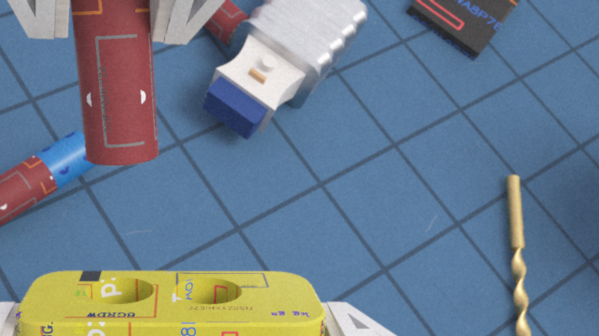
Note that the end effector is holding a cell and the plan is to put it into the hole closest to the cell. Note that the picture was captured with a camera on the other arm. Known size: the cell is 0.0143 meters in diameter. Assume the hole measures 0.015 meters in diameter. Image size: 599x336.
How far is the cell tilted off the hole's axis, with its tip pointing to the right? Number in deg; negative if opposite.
3

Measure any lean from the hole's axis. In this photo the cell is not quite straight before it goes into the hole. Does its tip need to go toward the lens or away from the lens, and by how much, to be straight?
Toward the lens, 2°

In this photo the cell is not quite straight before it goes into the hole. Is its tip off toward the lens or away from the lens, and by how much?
Away from the lens, 2°

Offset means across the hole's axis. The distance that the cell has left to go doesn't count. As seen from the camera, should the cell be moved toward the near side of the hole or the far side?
far

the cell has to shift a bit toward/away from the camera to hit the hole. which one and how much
away, 4.5 mm
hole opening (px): (120, 290)
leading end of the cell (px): (122, 158)
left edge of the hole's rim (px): (85, 291)
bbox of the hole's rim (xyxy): [85, 277, 154, 303]
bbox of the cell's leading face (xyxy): [86, 150, 158, 166]
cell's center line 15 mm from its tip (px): (116, 80)
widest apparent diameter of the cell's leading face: 72 px
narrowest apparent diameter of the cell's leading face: 16 px
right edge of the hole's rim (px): (154, 289)
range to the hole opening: 14.0 cm
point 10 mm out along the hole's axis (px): (119, 247)
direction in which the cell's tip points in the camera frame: [0.05, 0.94, 0.35]
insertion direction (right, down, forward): [-0.01, 0.95, 0.31]

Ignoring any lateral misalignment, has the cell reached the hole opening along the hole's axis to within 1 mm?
no
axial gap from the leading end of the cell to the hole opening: 30.2 mm
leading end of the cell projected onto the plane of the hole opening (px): (125, 298)
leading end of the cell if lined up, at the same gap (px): (116, 154)
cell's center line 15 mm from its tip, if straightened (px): (120, 80)
